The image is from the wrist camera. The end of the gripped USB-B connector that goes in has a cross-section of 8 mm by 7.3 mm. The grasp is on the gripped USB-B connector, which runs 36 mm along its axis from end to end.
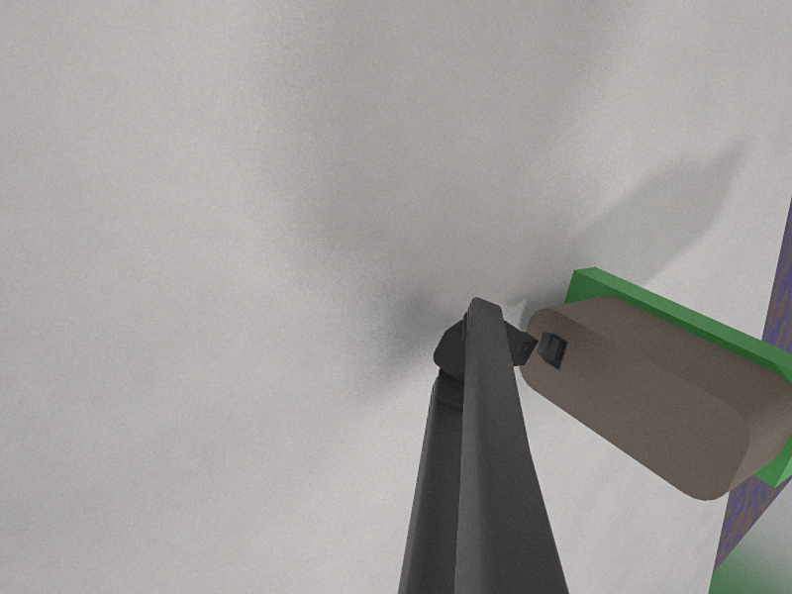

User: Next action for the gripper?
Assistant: Tilt the gripped USB-B connector's rear end 4 degrees down in the image and 17 degrees away from the camera, pivoting on its tip. Roll it 7 degrees counterclockwise, as seen from its rear end. Move the gripped USB-B connector 3.1 mm down in the image and 3.8 mm towards the camera. Then guide it straight in.
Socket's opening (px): (551,349)
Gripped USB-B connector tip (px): (521,345)
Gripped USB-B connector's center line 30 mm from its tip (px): (465,350)
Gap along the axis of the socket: 7.2 mm
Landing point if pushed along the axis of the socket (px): (538,341)
